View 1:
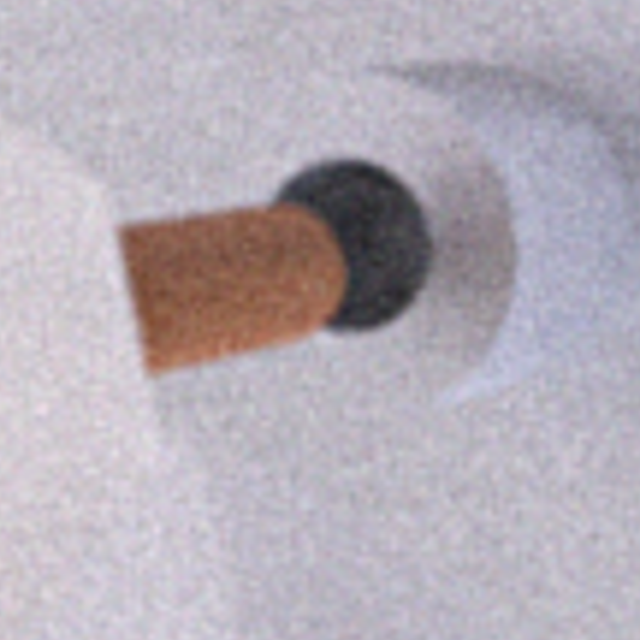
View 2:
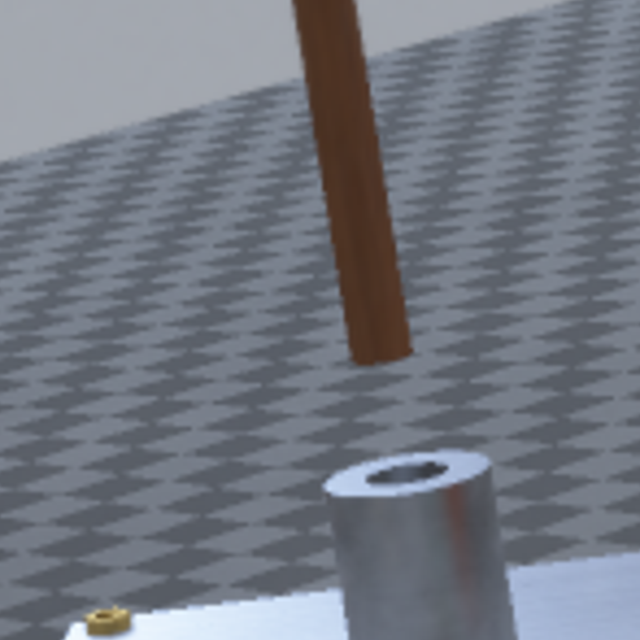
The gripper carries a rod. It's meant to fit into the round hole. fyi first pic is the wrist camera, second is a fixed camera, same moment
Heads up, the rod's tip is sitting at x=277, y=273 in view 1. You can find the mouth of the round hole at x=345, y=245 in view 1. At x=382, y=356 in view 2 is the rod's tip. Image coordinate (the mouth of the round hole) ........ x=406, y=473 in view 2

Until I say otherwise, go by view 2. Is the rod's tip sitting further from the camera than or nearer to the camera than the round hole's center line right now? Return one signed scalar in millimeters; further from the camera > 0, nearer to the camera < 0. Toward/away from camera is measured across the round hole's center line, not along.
0.7
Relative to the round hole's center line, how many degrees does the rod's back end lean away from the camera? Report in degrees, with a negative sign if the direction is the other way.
0
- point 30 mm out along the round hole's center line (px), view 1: x=113, y=288
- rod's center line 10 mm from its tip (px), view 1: x=200, y=287
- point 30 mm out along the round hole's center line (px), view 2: x=360, y=181
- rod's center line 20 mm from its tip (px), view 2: x=350, y=161
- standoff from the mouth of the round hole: 12.0 mm
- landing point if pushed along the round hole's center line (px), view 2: x=400, y=473
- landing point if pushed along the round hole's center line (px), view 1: x=361, y=257
